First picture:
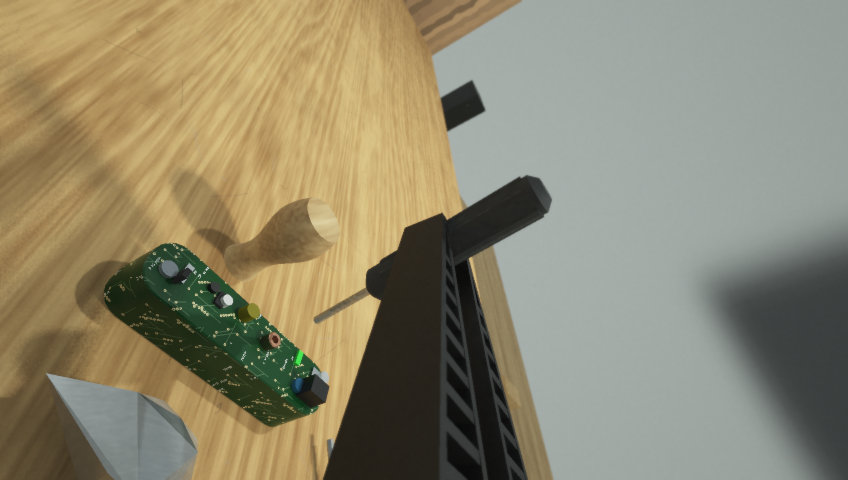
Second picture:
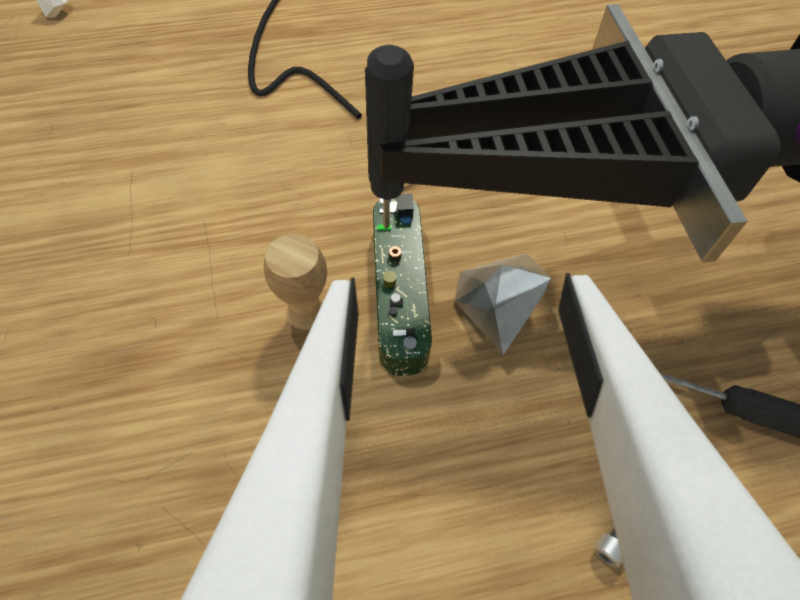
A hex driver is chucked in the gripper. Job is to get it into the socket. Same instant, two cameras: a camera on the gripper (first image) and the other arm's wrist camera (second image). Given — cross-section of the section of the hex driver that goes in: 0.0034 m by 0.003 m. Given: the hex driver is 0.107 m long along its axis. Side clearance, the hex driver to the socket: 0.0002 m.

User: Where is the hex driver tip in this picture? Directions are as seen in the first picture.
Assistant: x=315, y=320
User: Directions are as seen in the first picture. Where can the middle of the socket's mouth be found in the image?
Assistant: x=275, y=339
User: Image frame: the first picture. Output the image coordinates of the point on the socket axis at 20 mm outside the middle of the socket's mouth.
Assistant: x=312, y=323
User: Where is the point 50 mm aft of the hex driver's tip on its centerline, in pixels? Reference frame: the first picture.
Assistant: x=409, y=267
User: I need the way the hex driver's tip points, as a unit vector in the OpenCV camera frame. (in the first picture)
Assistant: [-0.80, 0.48, 0.36]
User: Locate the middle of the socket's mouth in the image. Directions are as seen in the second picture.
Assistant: x=395, y=251
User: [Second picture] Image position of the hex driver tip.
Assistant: x=386, y=225
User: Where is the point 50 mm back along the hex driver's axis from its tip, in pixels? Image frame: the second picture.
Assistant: x=387, y=164
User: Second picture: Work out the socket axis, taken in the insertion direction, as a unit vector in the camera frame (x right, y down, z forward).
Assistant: [-0.02, 0.47, 0.88]
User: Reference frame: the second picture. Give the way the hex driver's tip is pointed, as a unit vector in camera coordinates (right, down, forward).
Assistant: [-0.03, 0.37, 0.93]
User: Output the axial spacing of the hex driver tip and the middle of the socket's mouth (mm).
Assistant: 18.6 mm
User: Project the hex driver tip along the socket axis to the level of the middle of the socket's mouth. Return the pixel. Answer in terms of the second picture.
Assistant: x=386, y=247
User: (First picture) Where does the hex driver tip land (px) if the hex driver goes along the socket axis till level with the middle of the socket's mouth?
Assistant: x=282, y=335
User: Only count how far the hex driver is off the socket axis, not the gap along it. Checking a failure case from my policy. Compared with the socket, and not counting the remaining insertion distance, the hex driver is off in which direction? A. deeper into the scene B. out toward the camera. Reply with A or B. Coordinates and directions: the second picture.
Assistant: A
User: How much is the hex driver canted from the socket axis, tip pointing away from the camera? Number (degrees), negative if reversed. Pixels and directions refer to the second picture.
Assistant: 7
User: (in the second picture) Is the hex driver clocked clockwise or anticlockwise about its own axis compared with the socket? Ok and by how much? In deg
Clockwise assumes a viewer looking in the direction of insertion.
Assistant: Can't tell exactly from this view: probably between 22° clockwise and 13° anticlockwise. A closer look or another angle would help.
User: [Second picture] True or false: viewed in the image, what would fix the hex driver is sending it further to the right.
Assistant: True
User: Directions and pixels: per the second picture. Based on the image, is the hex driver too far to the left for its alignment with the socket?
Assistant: Yes
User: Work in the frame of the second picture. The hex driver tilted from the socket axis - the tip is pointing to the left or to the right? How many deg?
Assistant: 0°
